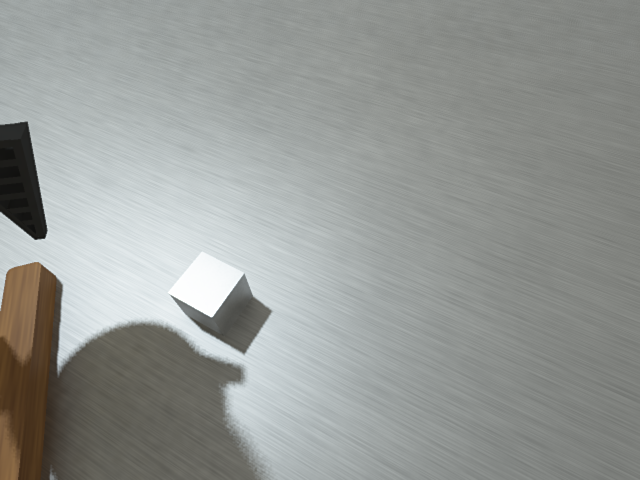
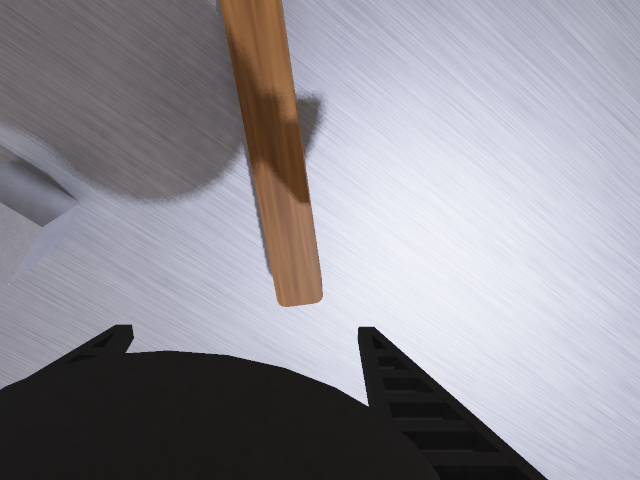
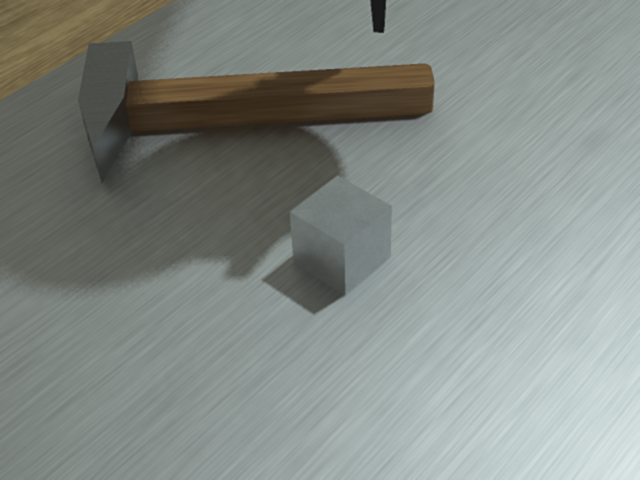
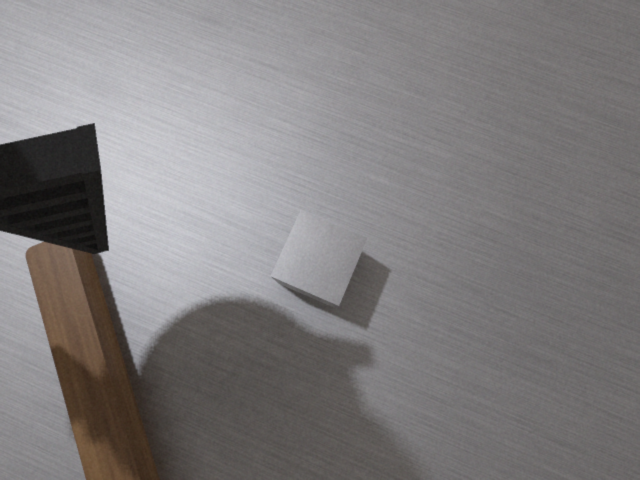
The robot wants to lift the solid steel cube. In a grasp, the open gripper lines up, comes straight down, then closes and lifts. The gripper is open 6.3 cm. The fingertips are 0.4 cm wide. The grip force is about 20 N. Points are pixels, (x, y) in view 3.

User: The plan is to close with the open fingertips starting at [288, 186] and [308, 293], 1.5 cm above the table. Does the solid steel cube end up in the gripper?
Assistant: No
